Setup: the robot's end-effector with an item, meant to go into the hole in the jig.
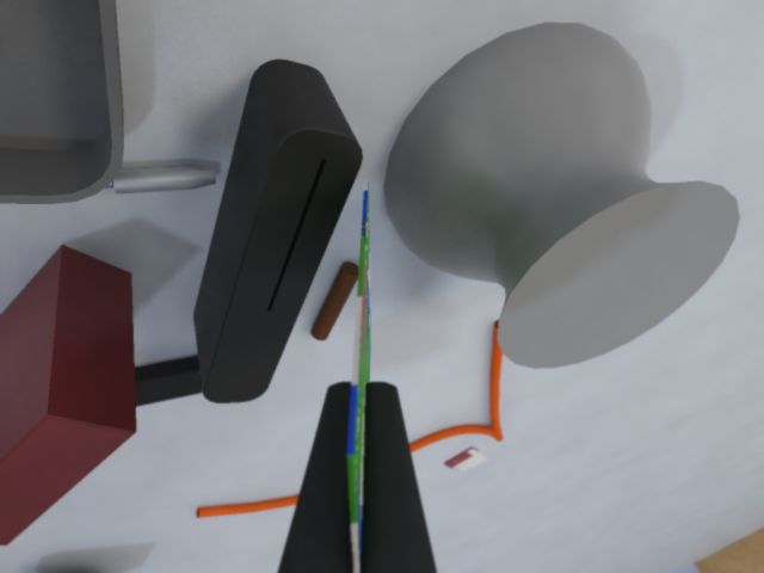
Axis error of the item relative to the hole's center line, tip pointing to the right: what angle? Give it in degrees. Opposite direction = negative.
+15
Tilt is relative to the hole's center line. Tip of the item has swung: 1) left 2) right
2
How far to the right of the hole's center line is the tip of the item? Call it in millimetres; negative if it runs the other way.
+17.0
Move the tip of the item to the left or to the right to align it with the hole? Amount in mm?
17.0 mm left
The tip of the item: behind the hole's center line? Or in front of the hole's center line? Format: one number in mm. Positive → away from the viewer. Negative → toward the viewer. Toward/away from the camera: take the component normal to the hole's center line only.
+10.5
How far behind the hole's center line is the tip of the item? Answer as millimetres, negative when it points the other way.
+10.5
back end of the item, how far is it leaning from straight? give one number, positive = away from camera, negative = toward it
-17°
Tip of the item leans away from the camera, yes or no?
Yes
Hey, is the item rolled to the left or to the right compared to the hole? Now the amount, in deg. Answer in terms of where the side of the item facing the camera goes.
21° left
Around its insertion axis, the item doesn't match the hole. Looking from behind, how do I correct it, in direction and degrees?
Clockwise by 21°
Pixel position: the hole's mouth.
[293, 243]
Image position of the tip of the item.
[368, 265]
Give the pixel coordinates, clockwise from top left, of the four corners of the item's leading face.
[364, 180], [368, 180], [370, 336], [367, 336]
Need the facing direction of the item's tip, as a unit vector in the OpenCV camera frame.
[0.00, -0.57, 0.82]
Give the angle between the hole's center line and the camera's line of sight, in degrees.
43
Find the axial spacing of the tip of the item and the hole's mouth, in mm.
7.9
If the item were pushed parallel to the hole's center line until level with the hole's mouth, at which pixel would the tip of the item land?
[360, 247]
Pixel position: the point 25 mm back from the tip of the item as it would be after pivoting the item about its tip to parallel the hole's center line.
[397, 333]
